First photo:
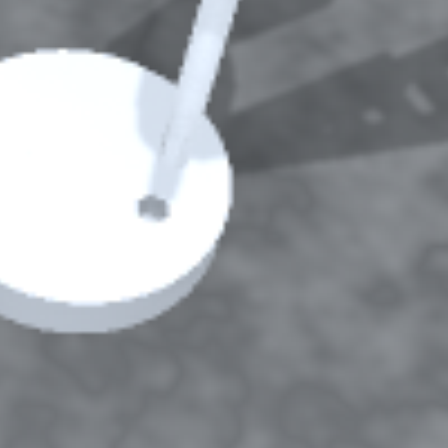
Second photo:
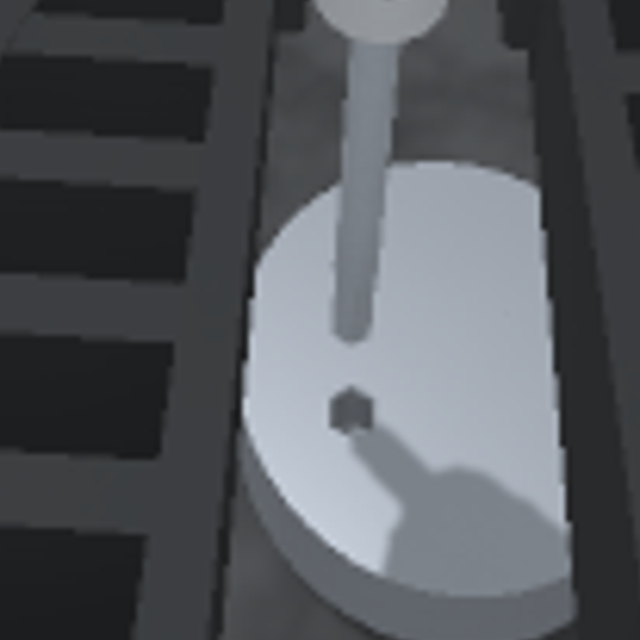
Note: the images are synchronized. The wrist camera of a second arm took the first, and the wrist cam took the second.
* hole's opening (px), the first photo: (153, 207)
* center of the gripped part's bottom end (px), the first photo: (172, 159)
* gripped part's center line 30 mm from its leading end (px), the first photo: (206, 46)
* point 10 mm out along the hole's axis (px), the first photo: (163, 174)
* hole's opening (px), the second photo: (352, 411)
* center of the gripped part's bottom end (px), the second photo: (351, 326)
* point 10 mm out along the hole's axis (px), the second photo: (357, 357)
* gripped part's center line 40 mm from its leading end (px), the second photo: (372, 74)
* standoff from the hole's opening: 16 mm
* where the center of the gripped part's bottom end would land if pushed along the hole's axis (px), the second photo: (343, 412)
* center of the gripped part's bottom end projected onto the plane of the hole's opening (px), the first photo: (157, 211)

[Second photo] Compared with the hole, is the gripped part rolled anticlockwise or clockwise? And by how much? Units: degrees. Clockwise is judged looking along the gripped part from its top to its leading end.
Unclear from this view: probably between 23° clockwise and 12° anticlockwise. I'd look again from closer, or from another side.

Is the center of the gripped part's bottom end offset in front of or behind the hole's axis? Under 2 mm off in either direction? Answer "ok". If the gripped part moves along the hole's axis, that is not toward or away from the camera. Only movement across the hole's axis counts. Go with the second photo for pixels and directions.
ok

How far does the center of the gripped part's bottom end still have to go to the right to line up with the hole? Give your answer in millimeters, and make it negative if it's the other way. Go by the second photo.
+1
